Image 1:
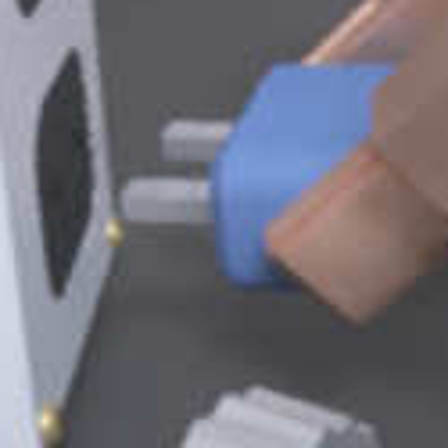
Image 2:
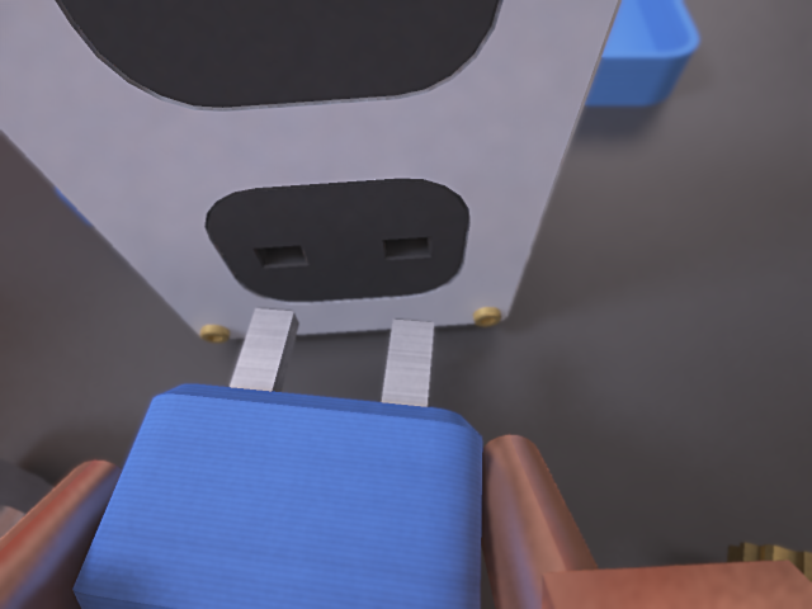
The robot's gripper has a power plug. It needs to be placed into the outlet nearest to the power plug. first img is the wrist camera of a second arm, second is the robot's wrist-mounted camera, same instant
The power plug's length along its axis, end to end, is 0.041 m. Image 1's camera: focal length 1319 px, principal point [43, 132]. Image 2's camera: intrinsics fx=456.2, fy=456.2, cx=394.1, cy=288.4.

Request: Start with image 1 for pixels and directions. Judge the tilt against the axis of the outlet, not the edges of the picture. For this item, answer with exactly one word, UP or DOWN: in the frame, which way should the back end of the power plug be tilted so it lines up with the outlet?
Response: UP
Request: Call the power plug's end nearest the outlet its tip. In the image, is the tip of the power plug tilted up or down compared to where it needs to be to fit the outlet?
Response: up
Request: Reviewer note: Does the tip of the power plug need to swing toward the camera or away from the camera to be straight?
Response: The tip needs to swing 10° toward the camera.
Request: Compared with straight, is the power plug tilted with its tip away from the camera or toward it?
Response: It's tilted with its tip away from the camera.
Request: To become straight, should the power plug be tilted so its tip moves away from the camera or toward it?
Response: It should be tilted so its tip moves toward the camera.
